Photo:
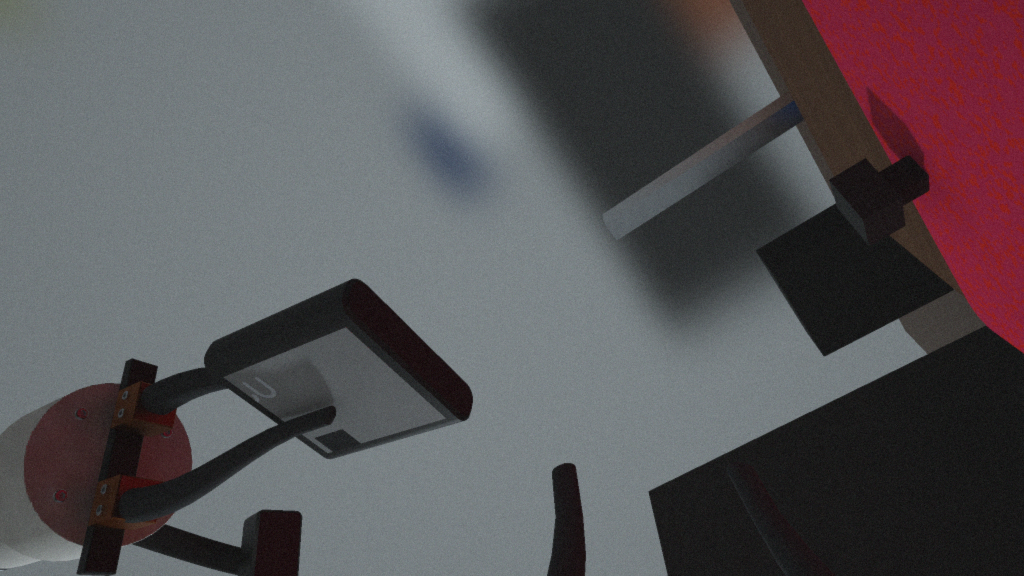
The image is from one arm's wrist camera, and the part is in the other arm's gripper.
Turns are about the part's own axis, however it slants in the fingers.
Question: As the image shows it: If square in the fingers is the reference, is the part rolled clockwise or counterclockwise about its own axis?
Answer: clockwise
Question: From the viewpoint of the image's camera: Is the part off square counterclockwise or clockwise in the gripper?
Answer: clockwise
